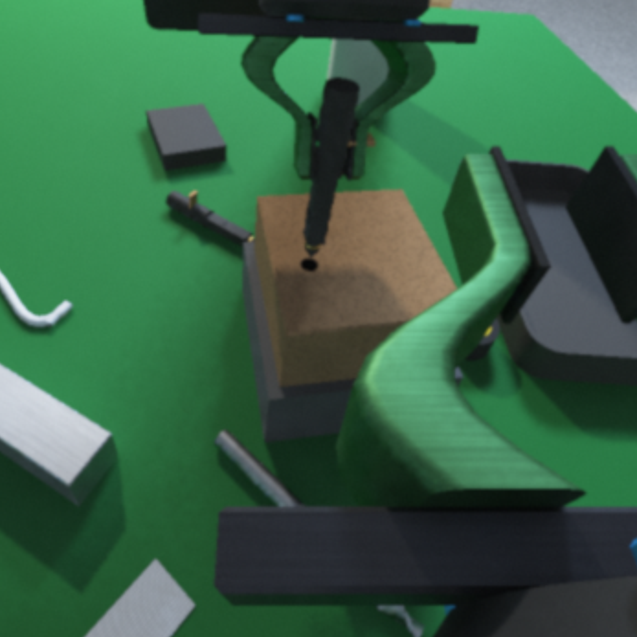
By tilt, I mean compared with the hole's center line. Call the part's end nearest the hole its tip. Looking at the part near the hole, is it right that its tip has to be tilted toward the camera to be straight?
No

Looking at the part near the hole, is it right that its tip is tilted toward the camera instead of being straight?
Yes

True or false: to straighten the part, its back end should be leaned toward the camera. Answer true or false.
true
